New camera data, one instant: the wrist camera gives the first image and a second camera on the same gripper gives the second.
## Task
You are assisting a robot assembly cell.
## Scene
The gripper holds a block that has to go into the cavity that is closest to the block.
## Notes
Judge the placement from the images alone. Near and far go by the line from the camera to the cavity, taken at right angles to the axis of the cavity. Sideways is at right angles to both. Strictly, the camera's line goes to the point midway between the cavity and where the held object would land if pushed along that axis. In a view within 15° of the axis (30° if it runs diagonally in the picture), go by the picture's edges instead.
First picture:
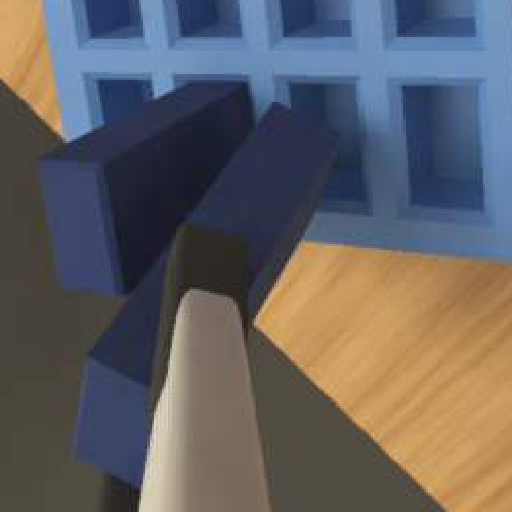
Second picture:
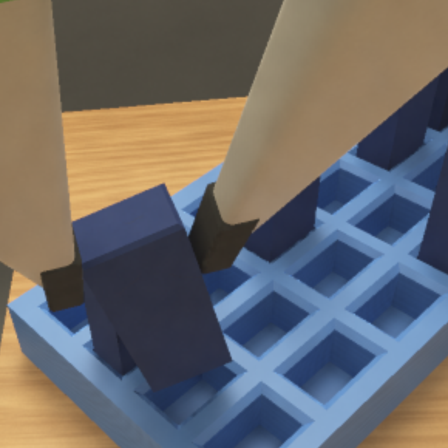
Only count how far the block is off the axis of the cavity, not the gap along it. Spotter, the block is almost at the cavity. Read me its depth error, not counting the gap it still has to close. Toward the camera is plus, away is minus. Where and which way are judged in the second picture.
-1 mm
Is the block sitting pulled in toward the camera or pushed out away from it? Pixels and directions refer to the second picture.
Pushed out away from the camera, 1 mm.
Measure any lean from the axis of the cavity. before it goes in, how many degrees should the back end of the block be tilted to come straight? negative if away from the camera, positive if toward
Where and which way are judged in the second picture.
-11.3°
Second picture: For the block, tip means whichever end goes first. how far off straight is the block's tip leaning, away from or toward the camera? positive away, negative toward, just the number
+11.3°
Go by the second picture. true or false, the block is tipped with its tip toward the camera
false
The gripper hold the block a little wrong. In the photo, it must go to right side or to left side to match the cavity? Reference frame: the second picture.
Right side
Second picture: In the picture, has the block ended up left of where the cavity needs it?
Yes
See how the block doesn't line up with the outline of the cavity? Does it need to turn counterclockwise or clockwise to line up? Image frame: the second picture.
counterclockwise
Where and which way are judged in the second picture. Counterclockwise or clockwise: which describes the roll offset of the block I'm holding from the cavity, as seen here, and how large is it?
Clockwise, 27.1°.
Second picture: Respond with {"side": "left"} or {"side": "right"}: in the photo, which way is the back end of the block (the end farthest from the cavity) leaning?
{"side": "left"}
